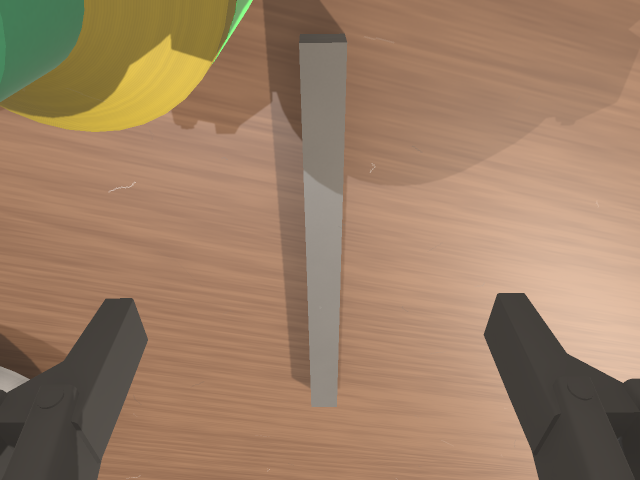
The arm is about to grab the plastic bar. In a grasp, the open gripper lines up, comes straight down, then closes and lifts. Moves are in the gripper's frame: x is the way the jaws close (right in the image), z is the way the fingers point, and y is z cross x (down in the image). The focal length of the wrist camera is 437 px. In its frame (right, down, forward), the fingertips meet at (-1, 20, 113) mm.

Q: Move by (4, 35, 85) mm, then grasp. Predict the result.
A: It's held firmly, and lifts cleanly.

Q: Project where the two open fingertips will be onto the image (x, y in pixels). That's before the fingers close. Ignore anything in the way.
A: (226, 234) and (420, 231)

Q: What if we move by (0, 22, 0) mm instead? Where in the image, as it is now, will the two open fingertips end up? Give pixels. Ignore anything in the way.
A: (160, 373) and (472, 368)

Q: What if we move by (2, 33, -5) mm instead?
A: (169, 410) and (475, 405)

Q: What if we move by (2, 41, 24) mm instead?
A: (197, 348) and (448, 345)

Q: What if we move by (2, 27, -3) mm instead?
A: (168, 393) and (479, 388)

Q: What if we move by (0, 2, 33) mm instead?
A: (174, 247) and (455, 243)
